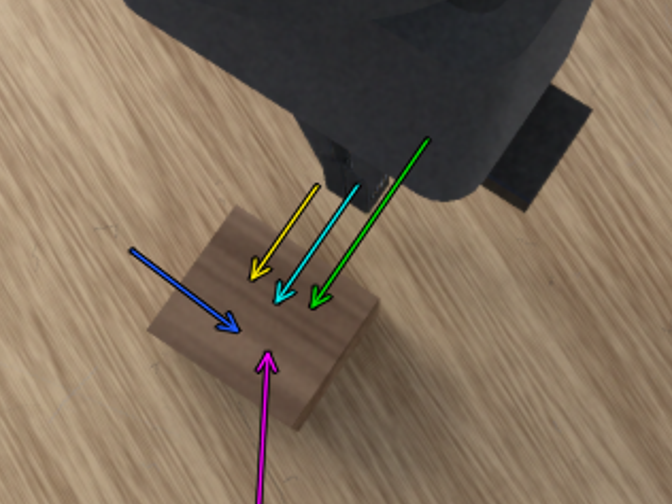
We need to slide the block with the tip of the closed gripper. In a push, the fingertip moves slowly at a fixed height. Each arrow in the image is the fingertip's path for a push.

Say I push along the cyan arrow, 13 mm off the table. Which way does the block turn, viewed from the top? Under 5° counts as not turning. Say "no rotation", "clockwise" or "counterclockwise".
no rotation
